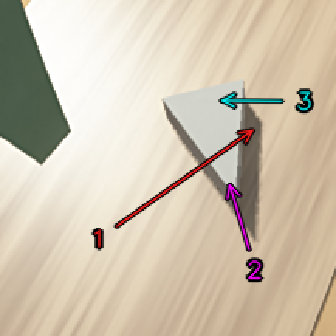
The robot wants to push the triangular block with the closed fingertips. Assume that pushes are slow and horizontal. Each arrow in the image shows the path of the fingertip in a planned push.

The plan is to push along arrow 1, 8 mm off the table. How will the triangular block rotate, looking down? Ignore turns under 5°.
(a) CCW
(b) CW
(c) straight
a
